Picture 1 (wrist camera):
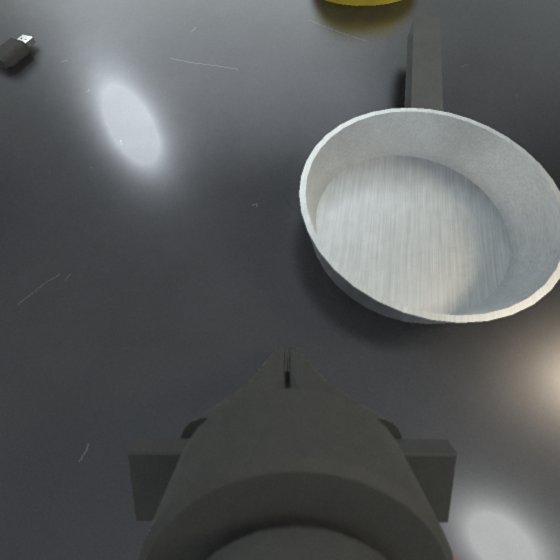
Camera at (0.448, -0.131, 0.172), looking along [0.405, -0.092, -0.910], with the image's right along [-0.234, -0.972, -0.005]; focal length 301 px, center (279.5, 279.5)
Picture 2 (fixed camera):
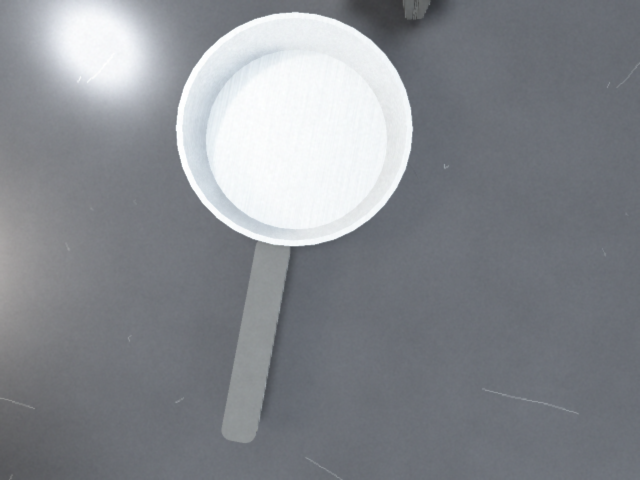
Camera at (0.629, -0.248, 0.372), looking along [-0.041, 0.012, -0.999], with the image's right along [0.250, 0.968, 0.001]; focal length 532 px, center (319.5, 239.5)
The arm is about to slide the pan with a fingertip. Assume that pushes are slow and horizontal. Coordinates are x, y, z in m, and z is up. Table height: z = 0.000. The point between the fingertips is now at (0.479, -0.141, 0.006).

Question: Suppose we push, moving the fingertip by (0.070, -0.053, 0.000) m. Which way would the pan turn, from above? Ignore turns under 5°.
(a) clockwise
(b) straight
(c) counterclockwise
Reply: a

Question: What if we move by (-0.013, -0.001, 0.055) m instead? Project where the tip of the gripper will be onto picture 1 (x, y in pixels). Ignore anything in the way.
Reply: (301, 357)
